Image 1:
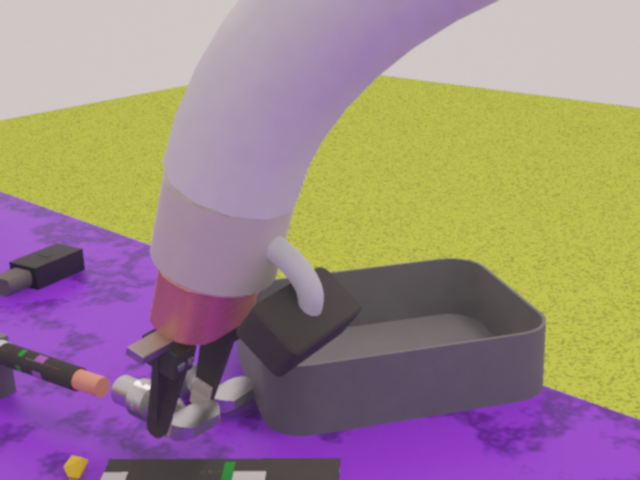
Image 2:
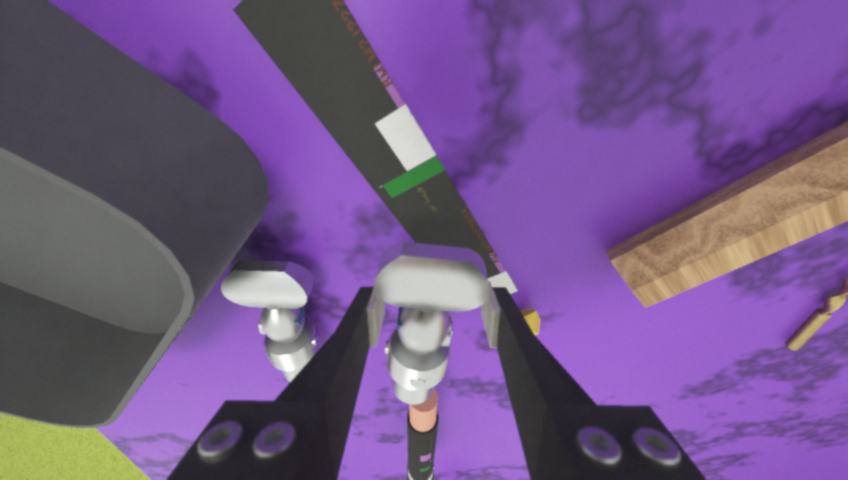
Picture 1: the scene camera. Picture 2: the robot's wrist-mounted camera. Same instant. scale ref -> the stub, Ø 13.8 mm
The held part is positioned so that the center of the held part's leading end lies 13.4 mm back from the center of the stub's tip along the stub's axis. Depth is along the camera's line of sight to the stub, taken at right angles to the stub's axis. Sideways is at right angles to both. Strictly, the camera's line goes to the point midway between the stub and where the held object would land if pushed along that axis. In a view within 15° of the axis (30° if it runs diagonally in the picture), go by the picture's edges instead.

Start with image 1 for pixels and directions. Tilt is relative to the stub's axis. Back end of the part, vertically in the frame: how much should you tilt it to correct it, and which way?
2.9°, up
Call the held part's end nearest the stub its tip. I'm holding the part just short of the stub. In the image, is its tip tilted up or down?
Up
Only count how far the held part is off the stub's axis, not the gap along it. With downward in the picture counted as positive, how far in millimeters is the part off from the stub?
-3.0 mm
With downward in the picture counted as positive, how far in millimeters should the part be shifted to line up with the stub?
+3.0 mm
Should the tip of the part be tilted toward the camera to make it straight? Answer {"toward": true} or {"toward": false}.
{"toward": true}
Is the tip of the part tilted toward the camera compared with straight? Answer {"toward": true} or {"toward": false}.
{"toward": false}
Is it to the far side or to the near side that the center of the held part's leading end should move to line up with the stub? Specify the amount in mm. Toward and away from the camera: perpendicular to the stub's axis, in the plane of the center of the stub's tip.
Near side, 4.2 mm
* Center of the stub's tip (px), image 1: (102, 387)
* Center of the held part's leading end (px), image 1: (122, 389)
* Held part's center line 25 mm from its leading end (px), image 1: (147, 400)
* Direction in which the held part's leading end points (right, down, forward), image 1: [-0.77, -0.18, 0.61]
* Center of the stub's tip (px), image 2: (423, 397)
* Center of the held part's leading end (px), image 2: (413, 382)
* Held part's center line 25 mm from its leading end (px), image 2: (418, 352)
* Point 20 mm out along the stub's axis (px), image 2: (424, 375)
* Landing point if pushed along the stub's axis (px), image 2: (413, 396)
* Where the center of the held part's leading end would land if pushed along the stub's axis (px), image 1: (108, 384)
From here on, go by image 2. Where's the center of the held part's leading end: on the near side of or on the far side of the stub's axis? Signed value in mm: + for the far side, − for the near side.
0.3
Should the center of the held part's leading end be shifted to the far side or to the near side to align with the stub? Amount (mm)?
Near side, 0.3 mm
